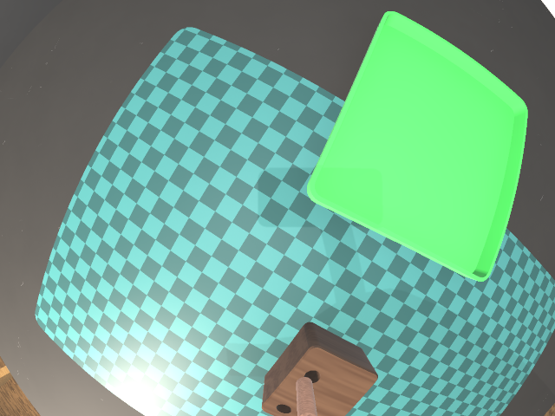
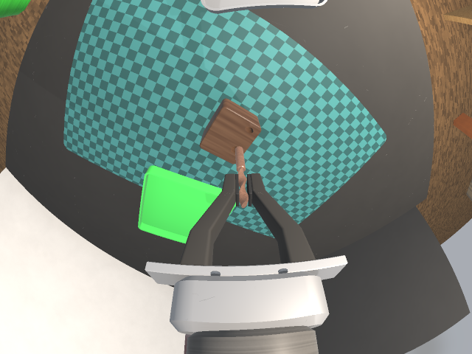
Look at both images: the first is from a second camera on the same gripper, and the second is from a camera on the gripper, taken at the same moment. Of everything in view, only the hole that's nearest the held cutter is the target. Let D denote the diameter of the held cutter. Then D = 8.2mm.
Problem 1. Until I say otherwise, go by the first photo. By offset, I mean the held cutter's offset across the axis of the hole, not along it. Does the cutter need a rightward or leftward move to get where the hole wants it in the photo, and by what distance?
Rightward, 4.6 mm

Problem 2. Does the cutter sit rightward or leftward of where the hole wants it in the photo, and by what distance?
Leftward, 4.6 mm

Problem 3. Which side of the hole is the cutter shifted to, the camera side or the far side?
The far side, 1.2 mm.

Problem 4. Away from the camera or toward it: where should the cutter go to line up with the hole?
Toward it

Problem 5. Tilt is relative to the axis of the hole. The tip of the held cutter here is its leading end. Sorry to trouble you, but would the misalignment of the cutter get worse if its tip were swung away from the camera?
Yes
